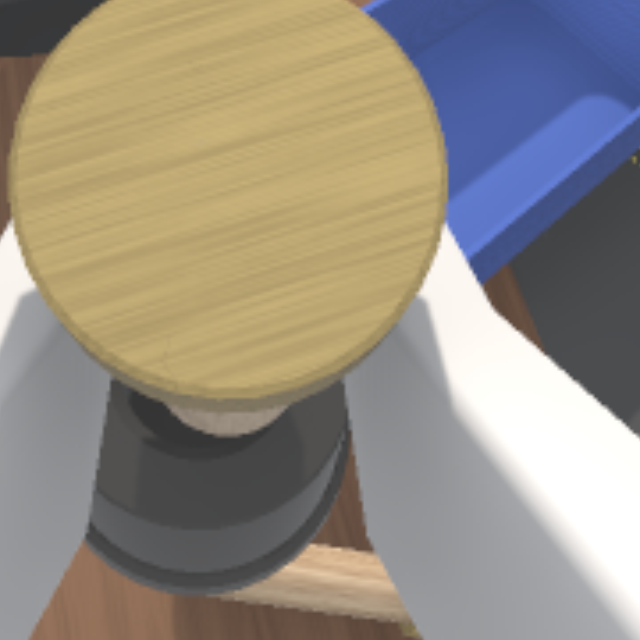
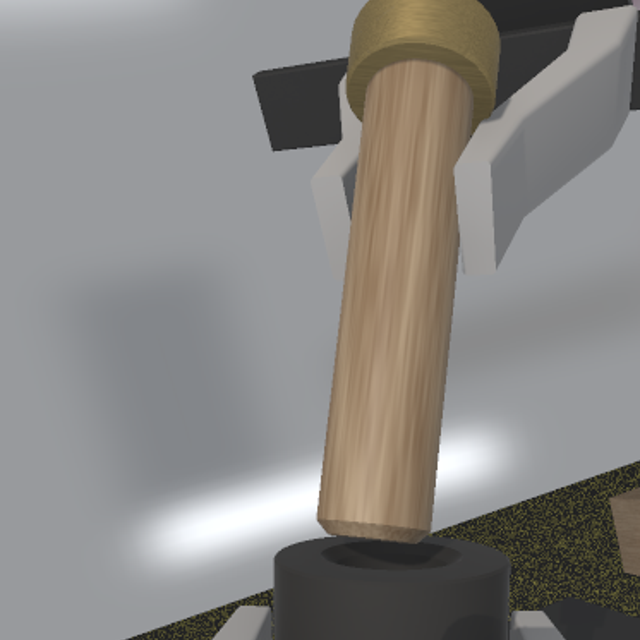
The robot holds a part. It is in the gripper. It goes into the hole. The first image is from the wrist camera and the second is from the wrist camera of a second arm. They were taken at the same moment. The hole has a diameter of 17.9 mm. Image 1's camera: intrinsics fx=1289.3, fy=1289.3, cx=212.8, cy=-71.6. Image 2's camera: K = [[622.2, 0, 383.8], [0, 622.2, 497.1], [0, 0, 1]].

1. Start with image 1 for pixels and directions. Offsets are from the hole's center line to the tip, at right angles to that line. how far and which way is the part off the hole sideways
3.1 mm right
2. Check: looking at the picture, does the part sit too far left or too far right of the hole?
Too far right
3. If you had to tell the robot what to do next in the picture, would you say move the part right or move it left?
I'd say move it left.
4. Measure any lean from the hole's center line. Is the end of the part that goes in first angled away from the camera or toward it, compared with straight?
away
